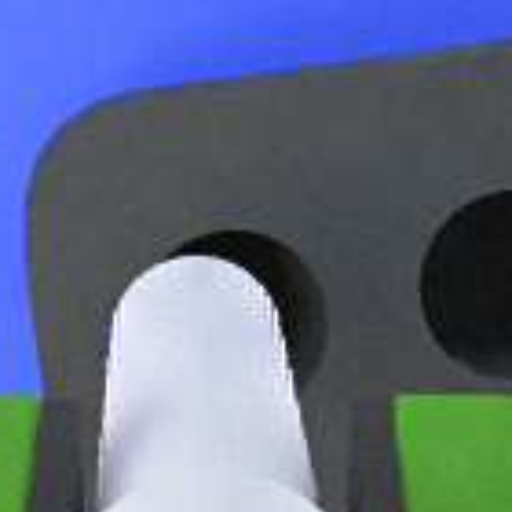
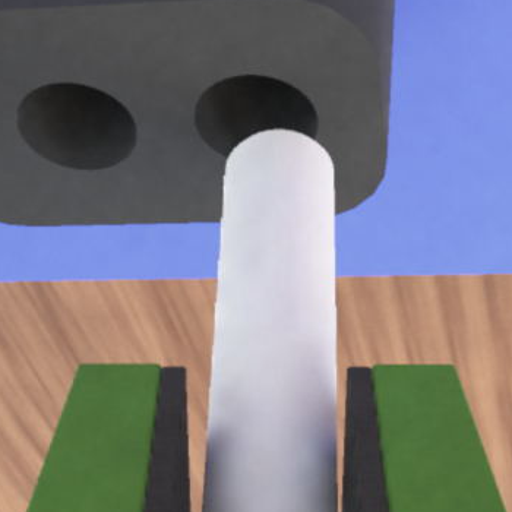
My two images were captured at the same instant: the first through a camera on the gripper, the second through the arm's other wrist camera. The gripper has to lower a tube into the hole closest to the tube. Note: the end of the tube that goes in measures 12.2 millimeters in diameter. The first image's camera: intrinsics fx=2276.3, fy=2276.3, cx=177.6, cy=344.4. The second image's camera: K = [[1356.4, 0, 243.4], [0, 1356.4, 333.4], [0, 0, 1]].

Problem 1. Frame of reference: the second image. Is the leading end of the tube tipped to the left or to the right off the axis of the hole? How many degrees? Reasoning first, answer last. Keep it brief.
Leading end at (279, 167)
30 mm back along its center line: (273, 368)
If it were straight, that would be at (254, 386)
The difference has a component of 16.3 px to the right
At about 10.07 px/mm, that's 16.3 / 10.07 = 1.6 mm
Its tail end leans asin(1.6 / 30) = 3° that way, so its leading end points to the left
Final answer: 3 deg left
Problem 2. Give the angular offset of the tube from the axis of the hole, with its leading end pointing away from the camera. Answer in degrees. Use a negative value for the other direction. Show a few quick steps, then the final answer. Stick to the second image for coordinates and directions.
Leading end at (279, 167)
30 mm back along its center line: (273, 368)
If it were straight, that would be at (254, 386)
The difference has a component of 18.5 px nearer to the camera
At about 5.68 px/mm, that's 18.5 / 5.68 = 3.3 mm
Its tail end leans asin(3.3 / 30) = 6° that way, so its leading end points further from the camera
Final answer: 6
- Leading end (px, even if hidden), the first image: (195, 336)
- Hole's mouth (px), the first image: (232, 326)
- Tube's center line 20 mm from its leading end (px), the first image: (200, 409)
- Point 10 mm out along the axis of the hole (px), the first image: (245, 344)
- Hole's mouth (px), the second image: (256, 121)
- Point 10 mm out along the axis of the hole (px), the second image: (247, 185)
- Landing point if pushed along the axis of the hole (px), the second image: (284, 124)
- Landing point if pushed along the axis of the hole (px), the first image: (188, 324)
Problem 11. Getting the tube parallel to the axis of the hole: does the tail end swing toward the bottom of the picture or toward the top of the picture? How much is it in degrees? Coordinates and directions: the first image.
6 deg up
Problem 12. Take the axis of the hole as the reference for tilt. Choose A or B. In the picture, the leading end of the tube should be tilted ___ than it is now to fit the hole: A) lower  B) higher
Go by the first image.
A
